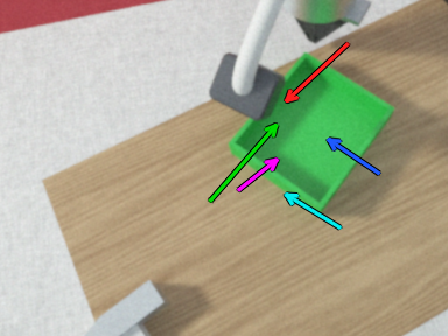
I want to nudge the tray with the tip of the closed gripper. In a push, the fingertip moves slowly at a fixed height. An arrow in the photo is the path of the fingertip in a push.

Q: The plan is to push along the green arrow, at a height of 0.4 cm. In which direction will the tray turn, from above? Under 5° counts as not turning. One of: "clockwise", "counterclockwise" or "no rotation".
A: clockwise
